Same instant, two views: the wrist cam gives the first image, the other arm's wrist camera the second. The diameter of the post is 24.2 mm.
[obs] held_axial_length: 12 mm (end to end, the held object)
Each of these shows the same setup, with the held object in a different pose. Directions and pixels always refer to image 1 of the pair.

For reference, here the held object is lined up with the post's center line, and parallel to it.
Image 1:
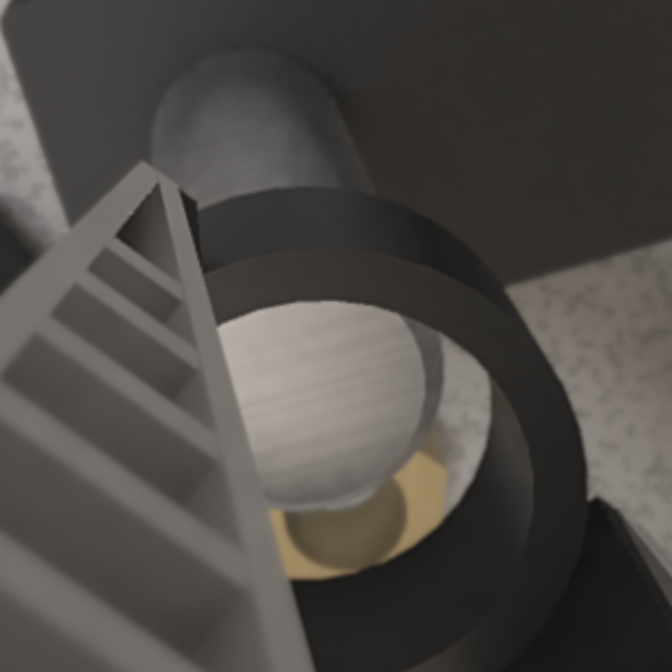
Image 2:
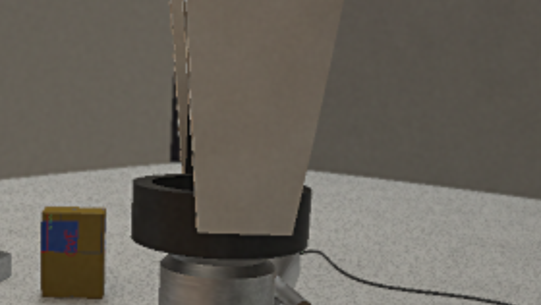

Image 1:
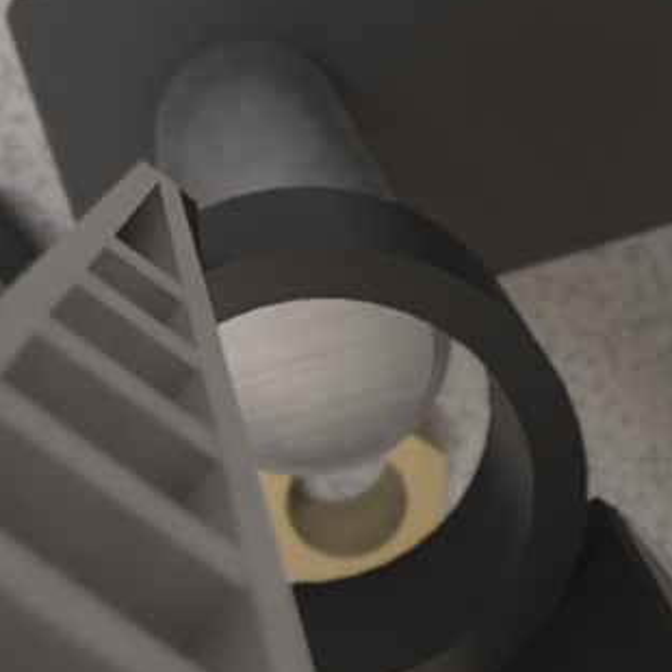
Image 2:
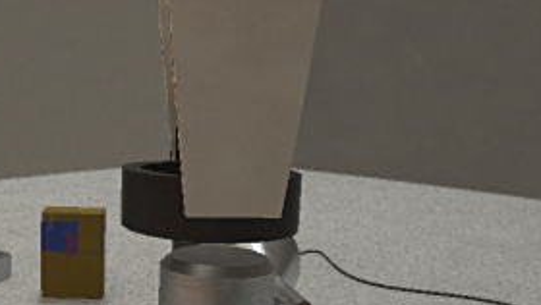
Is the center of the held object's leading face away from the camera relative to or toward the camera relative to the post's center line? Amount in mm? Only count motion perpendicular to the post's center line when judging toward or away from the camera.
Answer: away, 1.3 mm

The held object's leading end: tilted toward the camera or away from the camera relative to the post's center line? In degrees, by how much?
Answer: toward, 0.1 degrees

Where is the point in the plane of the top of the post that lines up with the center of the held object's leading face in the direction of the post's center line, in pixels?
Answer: (292, 373)
